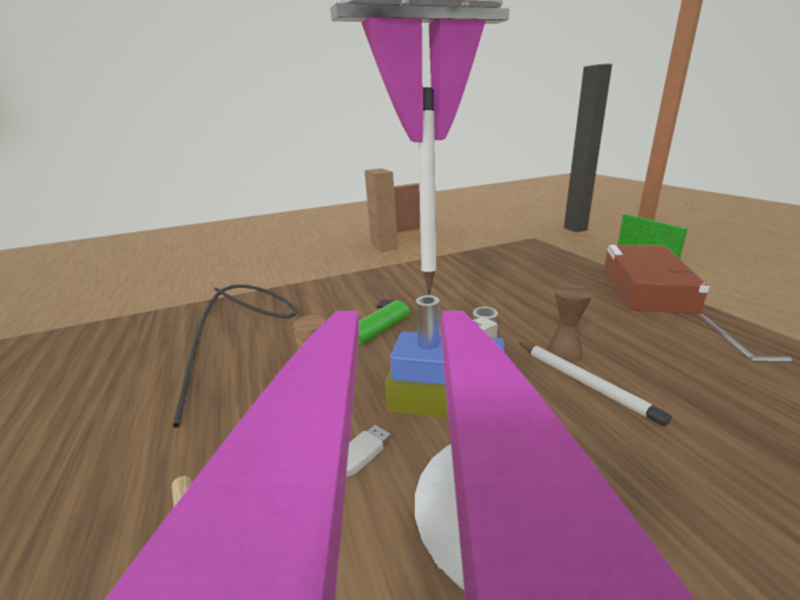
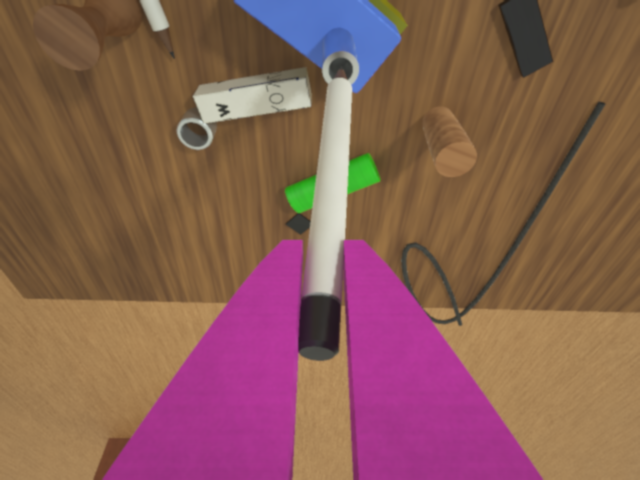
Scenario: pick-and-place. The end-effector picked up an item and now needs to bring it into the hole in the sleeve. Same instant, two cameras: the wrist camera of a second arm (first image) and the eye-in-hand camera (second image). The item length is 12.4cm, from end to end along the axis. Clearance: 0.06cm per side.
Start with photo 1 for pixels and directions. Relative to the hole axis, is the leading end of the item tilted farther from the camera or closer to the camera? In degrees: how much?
8.5° closer
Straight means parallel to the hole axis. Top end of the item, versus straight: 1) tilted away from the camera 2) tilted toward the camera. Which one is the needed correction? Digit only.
2
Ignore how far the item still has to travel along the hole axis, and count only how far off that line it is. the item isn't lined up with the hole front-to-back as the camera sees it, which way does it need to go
back, away from the camera
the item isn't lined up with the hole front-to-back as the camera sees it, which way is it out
forward, toward the camera
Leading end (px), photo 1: (429, 295)
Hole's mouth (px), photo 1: (427, 300)
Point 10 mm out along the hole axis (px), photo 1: (427, 286)
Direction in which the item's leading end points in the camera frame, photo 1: [0.04, 0.95, 0.30]
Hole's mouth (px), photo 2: (340, 70)
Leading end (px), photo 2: (341, 67)
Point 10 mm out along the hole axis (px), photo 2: (341, 79)
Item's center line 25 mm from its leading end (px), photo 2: (338, 100)
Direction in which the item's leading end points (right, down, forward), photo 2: [0.07, -0.77, 0.64]
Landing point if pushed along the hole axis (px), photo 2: (341, 63)
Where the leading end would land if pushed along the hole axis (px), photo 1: (429, 302)
